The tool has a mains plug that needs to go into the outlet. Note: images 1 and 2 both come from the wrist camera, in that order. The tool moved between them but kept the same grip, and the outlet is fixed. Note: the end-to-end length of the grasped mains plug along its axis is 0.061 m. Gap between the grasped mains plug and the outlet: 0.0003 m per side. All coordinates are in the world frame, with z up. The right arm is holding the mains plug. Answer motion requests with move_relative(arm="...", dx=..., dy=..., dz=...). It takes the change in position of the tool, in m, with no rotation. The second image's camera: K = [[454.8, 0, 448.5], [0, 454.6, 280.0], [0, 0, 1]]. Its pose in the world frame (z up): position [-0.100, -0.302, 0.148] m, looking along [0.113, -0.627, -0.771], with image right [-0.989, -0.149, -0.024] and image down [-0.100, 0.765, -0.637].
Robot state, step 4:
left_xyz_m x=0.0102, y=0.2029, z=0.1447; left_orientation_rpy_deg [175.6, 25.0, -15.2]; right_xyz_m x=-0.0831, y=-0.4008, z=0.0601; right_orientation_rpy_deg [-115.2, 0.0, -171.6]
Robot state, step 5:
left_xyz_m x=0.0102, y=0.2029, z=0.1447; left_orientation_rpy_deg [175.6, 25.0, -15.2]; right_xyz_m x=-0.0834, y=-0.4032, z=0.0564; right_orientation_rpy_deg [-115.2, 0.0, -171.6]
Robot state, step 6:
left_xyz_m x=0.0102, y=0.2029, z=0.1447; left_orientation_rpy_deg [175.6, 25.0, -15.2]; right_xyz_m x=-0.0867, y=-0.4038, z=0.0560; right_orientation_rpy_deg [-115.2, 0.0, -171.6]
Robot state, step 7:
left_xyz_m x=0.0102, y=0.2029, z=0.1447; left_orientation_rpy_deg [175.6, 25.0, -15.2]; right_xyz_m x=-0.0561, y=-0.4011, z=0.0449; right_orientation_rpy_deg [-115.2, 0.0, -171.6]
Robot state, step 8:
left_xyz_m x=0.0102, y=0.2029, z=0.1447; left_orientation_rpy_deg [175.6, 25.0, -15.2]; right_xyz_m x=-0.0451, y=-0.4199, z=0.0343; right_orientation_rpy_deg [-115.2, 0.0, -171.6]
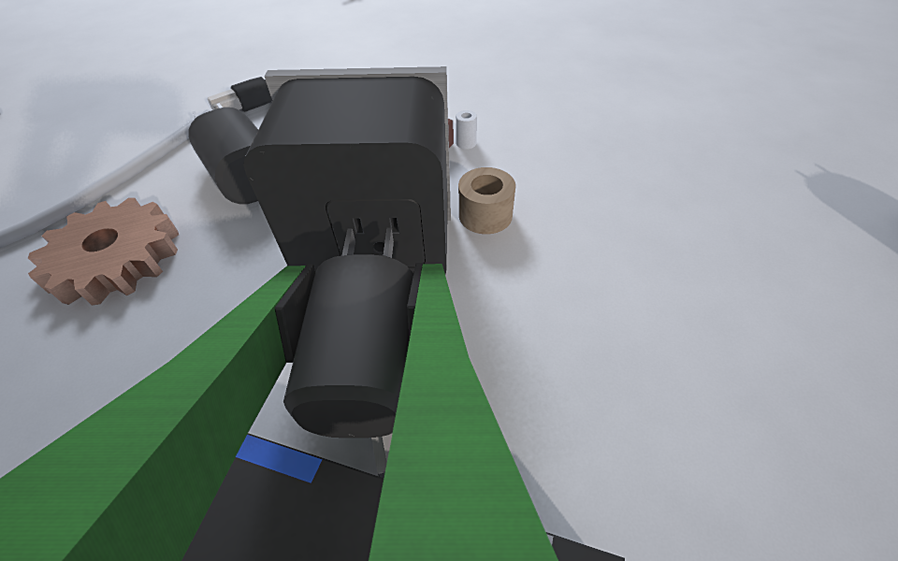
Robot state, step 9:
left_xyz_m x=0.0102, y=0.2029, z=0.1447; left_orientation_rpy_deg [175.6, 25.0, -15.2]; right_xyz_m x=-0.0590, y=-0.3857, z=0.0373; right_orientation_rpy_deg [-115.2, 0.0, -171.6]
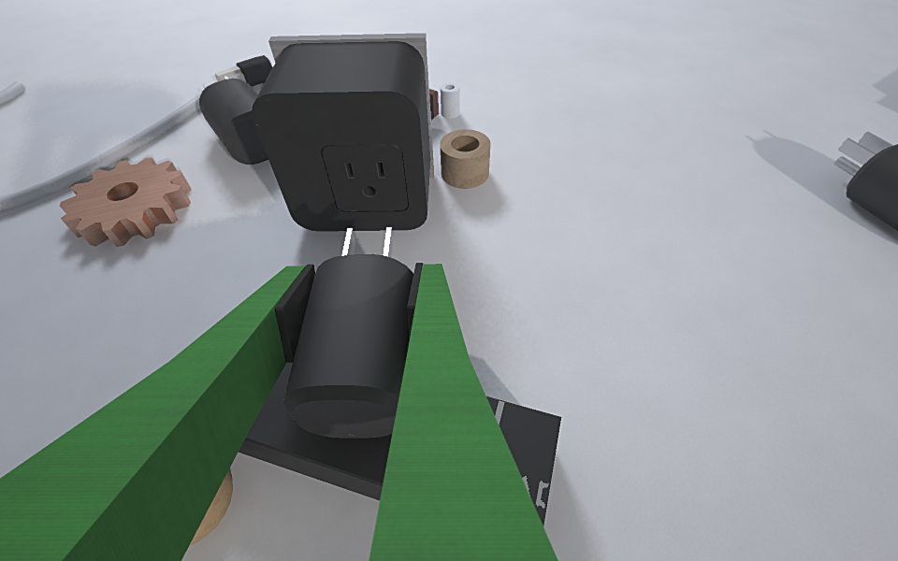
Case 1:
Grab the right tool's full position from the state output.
x=-0.0590, y=-0.3857, z=0.0373
